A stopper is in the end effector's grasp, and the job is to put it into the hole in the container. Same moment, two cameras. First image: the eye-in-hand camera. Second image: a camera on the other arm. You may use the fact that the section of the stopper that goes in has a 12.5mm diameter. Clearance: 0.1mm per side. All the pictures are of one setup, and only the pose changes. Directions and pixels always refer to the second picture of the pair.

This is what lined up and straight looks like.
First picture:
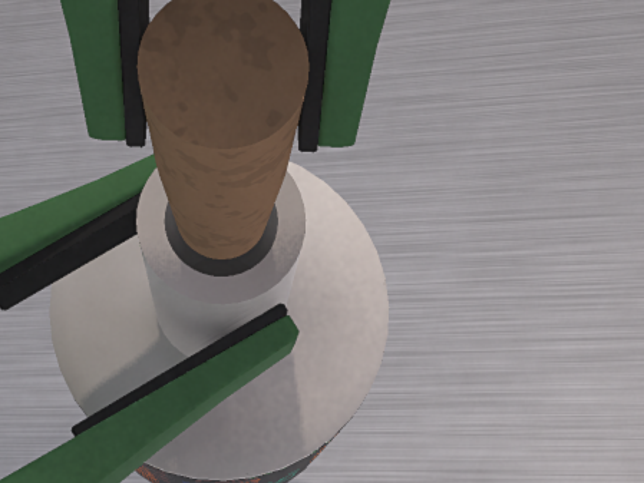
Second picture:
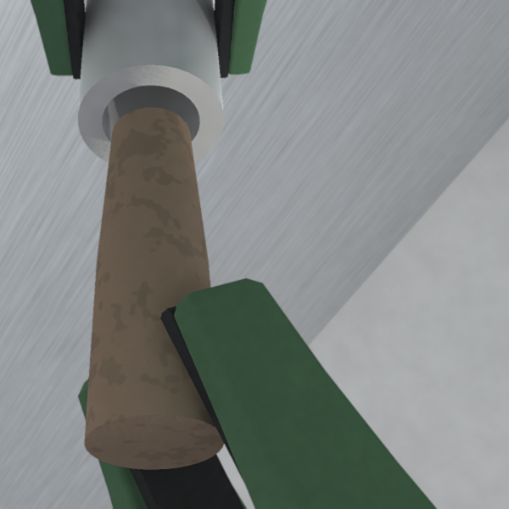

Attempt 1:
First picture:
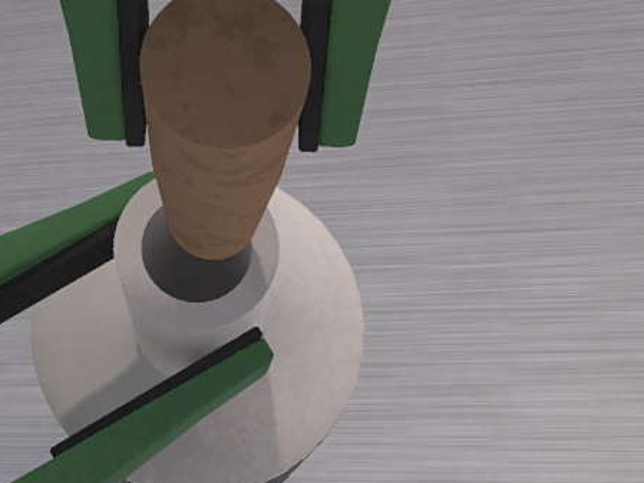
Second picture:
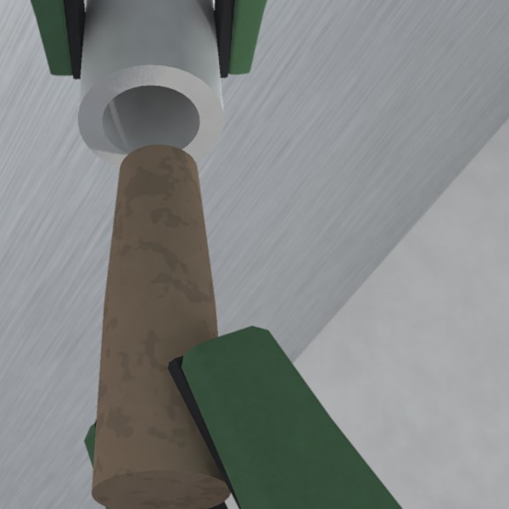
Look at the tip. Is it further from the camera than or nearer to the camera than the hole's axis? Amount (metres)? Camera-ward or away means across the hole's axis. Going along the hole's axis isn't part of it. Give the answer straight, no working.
0.0026 m further
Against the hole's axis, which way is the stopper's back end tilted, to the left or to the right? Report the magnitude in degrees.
0°
